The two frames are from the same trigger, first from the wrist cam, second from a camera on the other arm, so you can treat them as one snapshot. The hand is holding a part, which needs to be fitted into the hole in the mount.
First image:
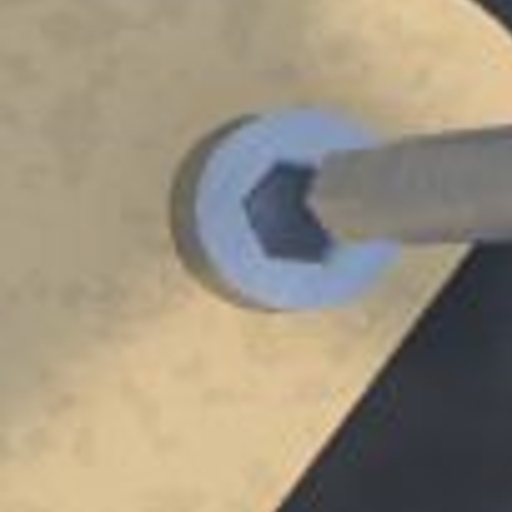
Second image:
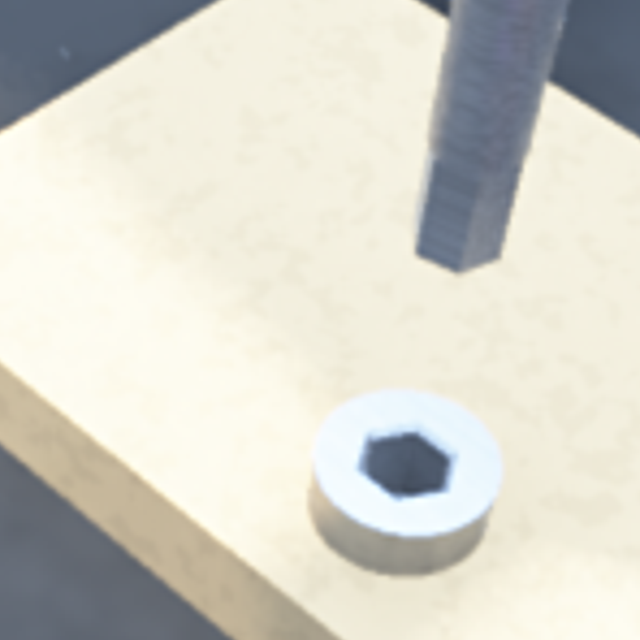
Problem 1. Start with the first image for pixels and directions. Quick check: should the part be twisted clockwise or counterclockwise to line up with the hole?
clockwise
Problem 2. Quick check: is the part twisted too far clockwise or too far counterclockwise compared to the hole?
counterclockwise
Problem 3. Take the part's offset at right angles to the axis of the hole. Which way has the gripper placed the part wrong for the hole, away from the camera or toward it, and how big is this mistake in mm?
Toward the camera, 4.1 mm.
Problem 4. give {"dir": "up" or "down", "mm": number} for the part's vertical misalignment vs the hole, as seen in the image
{"dir": "up", "mm": 0.7}
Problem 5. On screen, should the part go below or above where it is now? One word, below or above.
below
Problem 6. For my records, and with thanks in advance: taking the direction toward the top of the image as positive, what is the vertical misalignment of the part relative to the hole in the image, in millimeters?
+0.7 mm
